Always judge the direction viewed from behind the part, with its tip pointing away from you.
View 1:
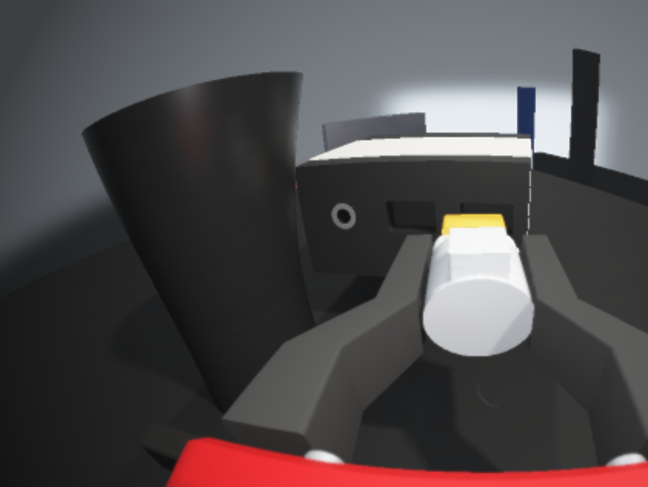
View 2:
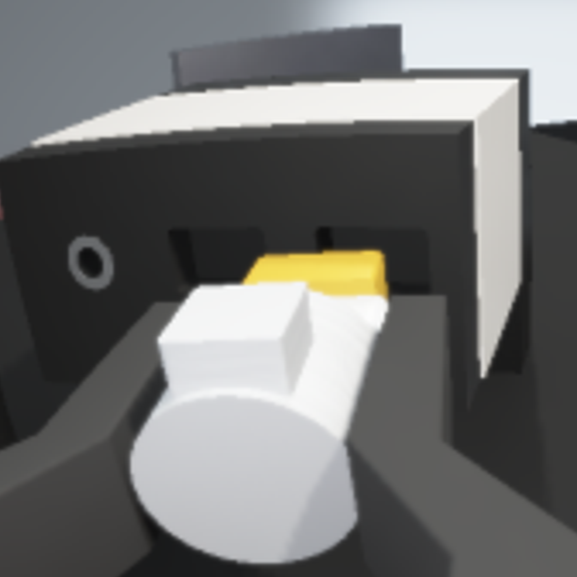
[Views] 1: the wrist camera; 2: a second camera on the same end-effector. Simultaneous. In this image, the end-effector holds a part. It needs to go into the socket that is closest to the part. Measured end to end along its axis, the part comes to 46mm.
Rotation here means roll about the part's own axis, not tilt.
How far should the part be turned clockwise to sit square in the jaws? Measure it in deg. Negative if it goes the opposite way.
0.0
